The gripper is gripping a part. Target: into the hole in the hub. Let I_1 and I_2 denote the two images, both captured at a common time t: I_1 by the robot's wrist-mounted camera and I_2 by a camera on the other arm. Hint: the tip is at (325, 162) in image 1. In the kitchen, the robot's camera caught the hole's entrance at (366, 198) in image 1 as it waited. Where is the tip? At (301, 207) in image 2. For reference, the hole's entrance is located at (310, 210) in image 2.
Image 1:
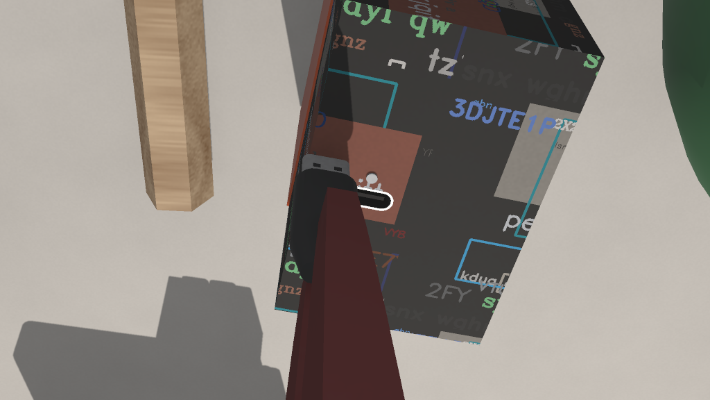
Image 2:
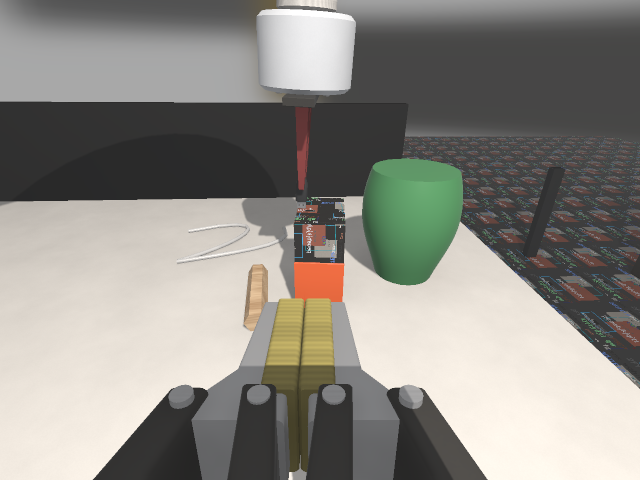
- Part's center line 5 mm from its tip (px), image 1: (325, 178)
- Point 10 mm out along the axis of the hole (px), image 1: (366, 231)
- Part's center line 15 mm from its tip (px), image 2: (301, 192)
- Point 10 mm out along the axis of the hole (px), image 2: (310, 200)
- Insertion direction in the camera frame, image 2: [-0.01, 0.89, 0.45]
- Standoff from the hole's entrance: 0.3 mm
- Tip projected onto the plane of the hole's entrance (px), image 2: (301, 208)
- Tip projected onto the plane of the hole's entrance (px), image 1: (326, 161)
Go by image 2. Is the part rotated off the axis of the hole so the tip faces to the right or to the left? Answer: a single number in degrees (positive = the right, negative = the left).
-2.1
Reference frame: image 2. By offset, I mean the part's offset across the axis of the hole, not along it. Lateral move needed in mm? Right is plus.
8.1 mm
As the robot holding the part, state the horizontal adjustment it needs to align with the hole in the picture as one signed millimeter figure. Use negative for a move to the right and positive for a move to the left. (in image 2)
-8.1 mm
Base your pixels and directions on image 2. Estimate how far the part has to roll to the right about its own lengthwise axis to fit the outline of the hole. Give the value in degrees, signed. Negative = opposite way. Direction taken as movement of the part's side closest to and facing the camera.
0.4
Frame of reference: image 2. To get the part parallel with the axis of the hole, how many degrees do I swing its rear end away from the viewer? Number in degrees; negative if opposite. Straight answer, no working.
2.2
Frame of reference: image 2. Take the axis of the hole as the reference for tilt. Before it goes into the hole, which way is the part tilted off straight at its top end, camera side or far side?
Camera side
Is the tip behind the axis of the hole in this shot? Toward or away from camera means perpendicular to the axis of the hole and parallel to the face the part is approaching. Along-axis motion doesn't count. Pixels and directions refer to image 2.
Yes
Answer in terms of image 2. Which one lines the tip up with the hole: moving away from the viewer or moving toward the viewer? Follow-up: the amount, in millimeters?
Toward, 6.6 mm
